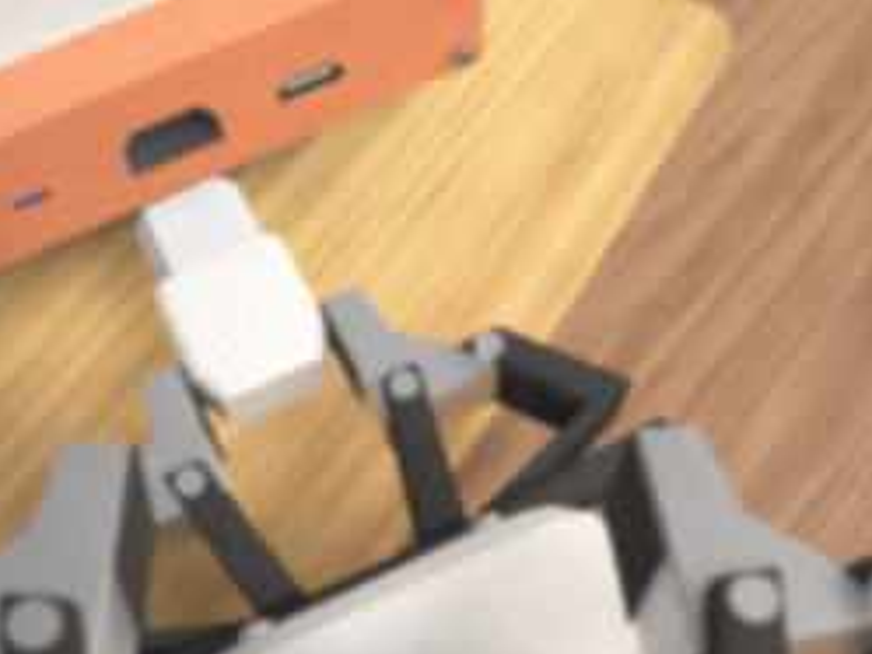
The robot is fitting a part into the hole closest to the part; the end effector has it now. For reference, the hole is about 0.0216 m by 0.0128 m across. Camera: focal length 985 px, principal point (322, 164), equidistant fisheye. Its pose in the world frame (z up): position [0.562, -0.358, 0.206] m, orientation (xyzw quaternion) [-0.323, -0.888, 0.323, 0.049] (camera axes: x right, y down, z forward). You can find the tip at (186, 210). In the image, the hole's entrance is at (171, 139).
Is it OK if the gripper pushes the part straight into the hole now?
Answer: Not yet. Swing the part's rear end 3 degrees closer to the camera, pivoting on its tip. Move the part 3.1 mm right and 3.5 mm farther from the camera. Then guide it straight in.
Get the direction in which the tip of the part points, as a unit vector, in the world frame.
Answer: [-0.21, -0.98, 0.04]
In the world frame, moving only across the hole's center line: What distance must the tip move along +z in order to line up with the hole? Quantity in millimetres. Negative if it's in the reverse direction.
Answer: -3.4
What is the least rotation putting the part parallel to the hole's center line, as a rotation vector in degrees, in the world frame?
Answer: [2, -1, -1]
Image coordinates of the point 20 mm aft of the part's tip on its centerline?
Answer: (225, 290)
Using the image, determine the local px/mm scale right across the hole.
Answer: 4.8
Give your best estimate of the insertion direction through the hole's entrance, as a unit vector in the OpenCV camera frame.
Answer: [-0.41, -0.69, 0.60]
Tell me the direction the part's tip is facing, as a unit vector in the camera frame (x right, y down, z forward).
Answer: [-0.43, -0.71, 0.56]
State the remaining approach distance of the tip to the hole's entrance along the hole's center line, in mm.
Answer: 21.5 mm
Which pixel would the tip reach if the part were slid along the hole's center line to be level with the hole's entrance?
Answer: (153, 135)
